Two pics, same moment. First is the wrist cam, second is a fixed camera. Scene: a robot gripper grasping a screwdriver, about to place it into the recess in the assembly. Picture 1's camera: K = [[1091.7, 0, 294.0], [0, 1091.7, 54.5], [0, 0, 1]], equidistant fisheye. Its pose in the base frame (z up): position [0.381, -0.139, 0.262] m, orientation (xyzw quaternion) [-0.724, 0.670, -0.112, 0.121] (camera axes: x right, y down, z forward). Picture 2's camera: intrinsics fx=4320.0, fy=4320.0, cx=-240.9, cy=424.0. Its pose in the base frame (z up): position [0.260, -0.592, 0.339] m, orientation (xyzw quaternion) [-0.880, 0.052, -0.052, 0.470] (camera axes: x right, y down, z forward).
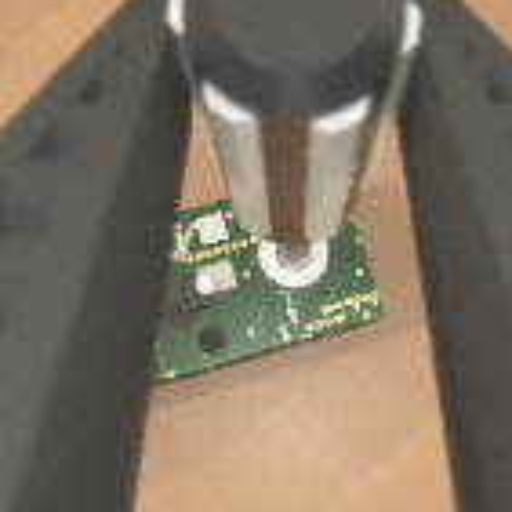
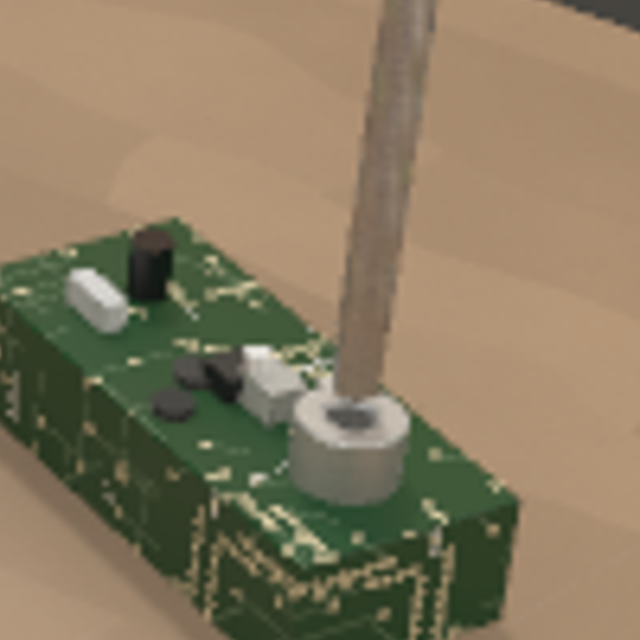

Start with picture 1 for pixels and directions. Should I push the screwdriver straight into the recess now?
Yes. It's lined up and straight, so push it straight in.
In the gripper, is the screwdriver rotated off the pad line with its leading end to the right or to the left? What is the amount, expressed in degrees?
0.0 deg
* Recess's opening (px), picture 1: (293, 252)
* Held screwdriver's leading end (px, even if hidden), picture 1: (294, 250)
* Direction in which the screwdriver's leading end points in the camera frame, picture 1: [0.00, 0.33, 0.95]
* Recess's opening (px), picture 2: (351, 414)
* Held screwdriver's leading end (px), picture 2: (354, 390)
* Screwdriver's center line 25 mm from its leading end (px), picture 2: (377, 227)
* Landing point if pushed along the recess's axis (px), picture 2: (351, 414)
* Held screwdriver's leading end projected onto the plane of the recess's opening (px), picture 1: (294, 253)
